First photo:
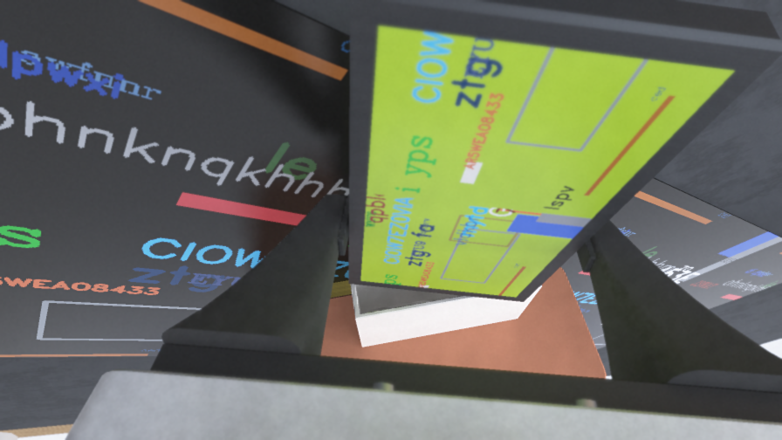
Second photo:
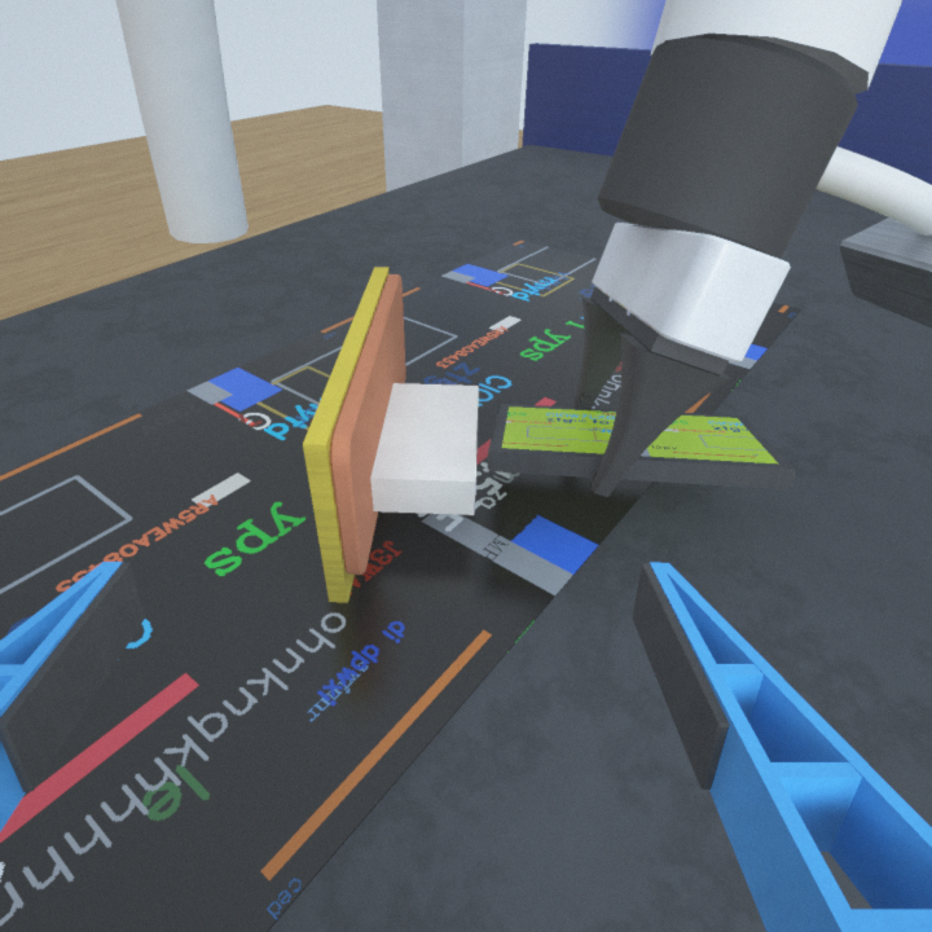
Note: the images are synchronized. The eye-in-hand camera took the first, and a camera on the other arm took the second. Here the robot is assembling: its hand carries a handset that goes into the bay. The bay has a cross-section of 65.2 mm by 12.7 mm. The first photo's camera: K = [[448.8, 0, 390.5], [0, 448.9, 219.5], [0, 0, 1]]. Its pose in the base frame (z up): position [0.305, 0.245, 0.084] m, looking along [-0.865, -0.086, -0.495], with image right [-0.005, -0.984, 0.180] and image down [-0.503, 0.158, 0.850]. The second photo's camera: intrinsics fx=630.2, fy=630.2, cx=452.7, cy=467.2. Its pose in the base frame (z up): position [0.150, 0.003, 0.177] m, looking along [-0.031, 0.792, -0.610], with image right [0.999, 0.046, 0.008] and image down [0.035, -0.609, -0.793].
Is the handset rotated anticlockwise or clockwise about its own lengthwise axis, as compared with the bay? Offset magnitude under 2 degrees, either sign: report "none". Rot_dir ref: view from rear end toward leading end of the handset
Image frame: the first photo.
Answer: Clockwise
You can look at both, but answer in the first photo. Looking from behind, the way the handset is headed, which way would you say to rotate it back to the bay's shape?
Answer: Counterclockwise.
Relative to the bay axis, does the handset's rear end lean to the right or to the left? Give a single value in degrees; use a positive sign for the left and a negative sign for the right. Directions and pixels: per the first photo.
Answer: -5
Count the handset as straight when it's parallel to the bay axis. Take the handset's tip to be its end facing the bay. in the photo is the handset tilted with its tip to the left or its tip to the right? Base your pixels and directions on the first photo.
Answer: left
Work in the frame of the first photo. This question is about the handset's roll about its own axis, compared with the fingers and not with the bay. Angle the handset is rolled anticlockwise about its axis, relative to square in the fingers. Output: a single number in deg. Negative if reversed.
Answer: 0
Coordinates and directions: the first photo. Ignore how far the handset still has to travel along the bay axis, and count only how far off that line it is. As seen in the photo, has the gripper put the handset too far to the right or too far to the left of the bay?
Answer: It has put it too far to the left.
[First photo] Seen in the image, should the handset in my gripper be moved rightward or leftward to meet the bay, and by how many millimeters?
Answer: Rightward, 2.9 mm
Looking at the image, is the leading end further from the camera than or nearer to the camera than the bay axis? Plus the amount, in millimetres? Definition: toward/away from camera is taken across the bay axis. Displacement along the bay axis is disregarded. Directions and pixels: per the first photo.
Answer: Nearer, 4.3 mm
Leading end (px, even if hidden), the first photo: [436, 283]
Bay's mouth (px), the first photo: [445, 281]
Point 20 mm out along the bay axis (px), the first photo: [451, 257]
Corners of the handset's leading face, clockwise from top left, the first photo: [354, 266], [518, 283], [519, 300], [352, 282]
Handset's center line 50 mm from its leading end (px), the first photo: [470, 210]
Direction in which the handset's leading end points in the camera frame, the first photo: [-0.08, 0.49, 0.87]
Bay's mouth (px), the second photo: [476, 444]
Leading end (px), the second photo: [493, 434]
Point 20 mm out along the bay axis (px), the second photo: [525, 446]
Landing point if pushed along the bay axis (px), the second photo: [477, 433]
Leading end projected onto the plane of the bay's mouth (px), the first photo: [435, 290]
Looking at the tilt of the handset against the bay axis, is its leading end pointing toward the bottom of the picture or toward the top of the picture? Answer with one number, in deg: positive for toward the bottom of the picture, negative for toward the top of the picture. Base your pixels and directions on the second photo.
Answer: -1
